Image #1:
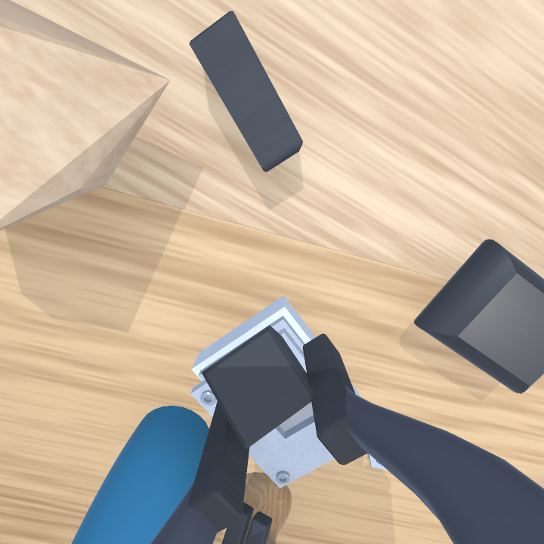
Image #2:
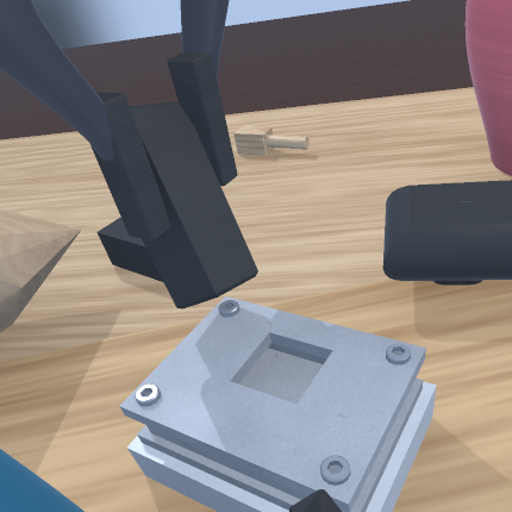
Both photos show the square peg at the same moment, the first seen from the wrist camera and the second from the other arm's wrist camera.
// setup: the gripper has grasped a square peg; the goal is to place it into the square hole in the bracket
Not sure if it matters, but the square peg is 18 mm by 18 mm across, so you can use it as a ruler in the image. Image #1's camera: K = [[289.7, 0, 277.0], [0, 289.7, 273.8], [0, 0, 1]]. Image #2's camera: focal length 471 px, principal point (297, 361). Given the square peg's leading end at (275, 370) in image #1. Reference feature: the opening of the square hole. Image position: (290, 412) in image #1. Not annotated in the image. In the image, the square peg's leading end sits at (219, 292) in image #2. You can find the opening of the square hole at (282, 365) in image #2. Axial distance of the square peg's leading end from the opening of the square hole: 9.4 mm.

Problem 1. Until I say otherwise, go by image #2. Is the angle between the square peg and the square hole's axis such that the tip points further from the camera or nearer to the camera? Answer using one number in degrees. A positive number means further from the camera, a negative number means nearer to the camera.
-30

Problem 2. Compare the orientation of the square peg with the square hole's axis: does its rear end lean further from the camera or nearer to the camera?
Further

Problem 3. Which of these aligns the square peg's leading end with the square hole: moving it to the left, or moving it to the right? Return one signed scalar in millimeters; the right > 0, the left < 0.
11.5

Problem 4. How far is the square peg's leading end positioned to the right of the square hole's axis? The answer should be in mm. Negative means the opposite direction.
-11.5

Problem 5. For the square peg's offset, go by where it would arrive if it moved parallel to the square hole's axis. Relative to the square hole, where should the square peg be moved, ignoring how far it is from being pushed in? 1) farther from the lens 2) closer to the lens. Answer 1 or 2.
2

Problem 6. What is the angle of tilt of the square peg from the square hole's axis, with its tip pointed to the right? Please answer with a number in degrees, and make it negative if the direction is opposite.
10

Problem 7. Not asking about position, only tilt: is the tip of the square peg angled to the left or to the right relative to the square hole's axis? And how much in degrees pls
Right, 10°
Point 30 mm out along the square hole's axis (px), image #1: (294, 479)
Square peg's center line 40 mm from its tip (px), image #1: (262, 381)
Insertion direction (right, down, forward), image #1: [0.00, -0.27, 0.96]
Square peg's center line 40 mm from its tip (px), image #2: (152, 151)
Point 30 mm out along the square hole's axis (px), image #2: (261, 269)
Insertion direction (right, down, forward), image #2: [0.13, 0.70, 0.70]
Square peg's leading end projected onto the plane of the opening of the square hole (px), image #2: (226, 318)
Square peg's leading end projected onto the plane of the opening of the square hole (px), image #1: (275, 356)
